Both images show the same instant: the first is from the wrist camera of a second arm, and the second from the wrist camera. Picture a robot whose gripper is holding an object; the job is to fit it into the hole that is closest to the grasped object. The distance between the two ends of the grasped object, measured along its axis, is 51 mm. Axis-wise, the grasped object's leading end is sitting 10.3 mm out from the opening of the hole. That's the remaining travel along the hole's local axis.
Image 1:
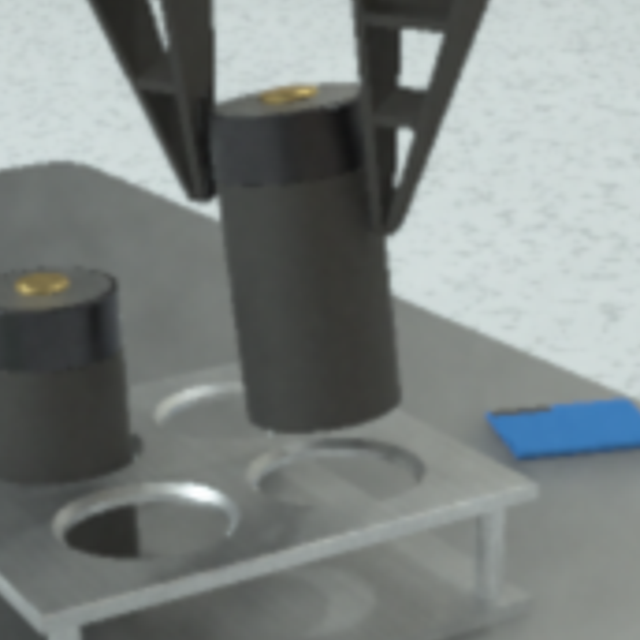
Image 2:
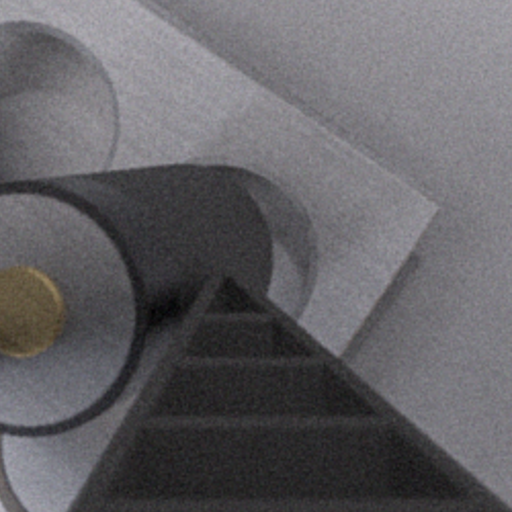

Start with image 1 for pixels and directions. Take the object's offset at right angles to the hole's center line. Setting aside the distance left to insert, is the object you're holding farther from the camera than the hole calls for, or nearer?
Farther
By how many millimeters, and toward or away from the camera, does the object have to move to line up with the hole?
2.3 mm toward the camera.
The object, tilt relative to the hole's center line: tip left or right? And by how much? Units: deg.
5 degrees right
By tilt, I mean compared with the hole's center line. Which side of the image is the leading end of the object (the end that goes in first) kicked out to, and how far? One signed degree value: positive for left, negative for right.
-5°
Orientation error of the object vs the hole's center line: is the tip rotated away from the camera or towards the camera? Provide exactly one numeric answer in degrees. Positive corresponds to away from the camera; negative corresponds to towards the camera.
-2
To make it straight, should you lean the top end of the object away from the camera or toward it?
toward
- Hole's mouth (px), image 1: (335, 470)
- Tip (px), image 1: (324, 408)
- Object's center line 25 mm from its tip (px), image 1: (307, 259)
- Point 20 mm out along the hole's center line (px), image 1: (333, 356)
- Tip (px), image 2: (184, 256)
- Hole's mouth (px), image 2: (216, 258)
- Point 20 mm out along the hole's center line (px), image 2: (185, 274)
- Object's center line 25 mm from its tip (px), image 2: (116, 278)
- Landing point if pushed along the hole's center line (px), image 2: (200, 248)
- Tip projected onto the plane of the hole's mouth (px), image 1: (325, 466)
